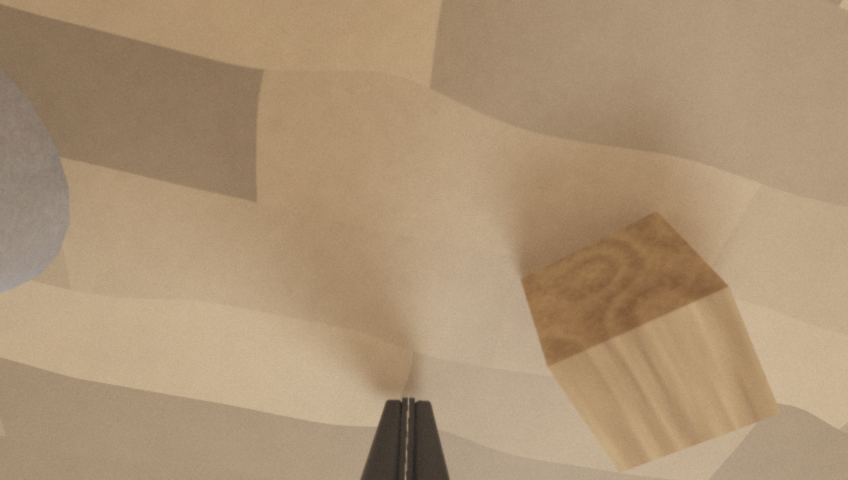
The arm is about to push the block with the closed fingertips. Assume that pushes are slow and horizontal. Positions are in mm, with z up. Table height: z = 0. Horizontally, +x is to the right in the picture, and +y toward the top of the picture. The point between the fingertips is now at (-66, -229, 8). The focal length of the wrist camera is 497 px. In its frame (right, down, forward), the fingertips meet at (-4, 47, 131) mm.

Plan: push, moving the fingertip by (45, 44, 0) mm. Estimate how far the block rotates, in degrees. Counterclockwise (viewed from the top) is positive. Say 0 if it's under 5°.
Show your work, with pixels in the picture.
The push goes from (407, 418) to (608, 277).
In the picture, it goes mostly right.
The center of mass is at (638, 340). Projected to the push's height, it's at (627, 321).
The push's line passes above the center of mass.
Pushing right, above the center of mass, turns it clockwise.
Answer: -46
